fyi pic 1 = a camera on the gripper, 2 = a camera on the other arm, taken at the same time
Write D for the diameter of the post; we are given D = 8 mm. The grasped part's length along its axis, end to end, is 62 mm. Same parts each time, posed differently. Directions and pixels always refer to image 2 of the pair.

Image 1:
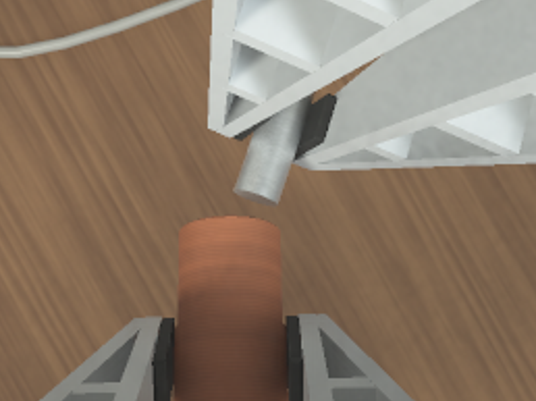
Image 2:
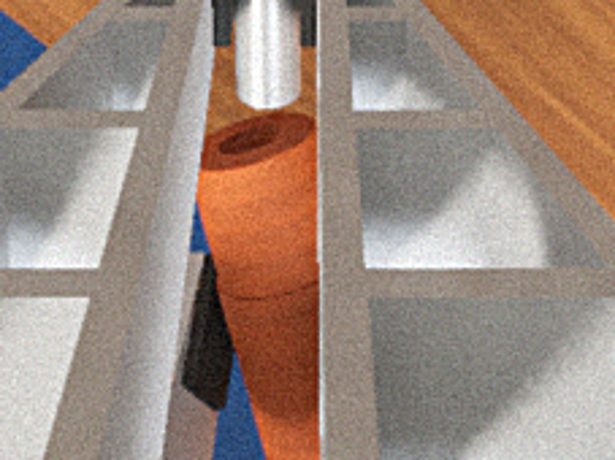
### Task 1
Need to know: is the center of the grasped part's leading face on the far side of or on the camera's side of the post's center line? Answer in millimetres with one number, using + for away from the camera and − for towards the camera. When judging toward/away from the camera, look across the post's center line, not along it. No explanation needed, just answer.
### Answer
-0.2

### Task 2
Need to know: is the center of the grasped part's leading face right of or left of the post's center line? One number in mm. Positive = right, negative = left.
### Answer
-2.4

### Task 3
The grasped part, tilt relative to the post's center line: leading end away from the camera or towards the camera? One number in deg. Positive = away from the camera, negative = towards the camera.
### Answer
17

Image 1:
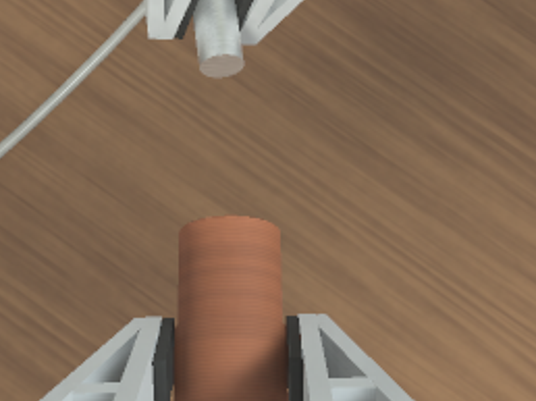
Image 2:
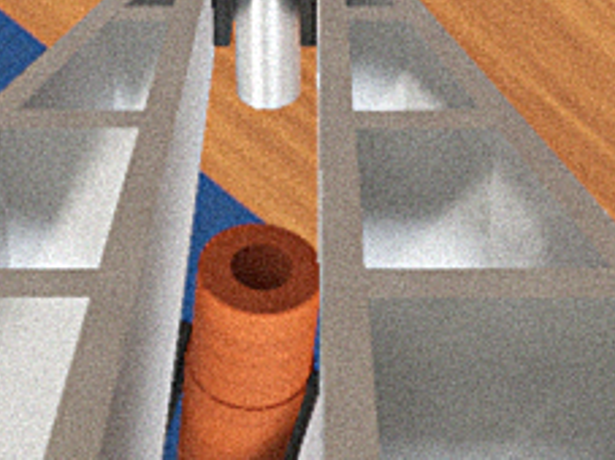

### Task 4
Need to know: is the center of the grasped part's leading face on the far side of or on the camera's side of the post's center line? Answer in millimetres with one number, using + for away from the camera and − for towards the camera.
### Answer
3.3

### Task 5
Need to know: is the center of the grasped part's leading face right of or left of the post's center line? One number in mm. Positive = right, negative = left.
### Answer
-1.3

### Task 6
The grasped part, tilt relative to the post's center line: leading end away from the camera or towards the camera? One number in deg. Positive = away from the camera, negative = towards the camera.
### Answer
-3

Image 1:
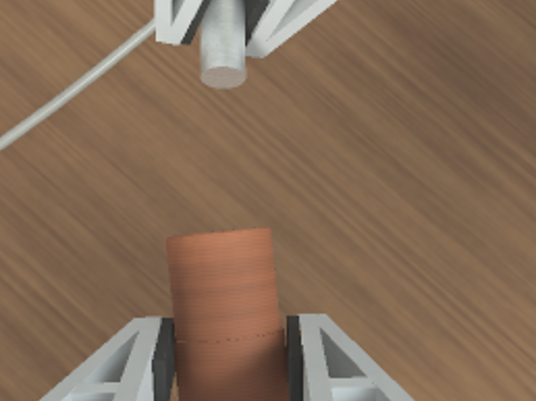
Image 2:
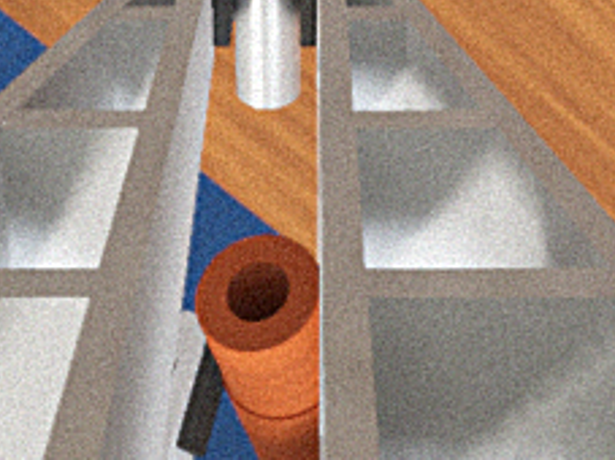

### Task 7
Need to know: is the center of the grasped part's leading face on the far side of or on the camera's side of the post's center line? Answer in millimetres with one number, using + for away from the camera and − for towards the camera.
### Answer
-2.2

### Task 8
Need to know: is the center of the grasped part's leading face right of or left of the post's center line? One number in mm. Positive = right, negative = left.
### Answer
-1.8

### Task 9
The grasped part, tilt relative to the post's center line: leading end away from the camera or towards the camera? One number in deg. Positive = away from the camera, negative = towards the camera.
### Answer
-17
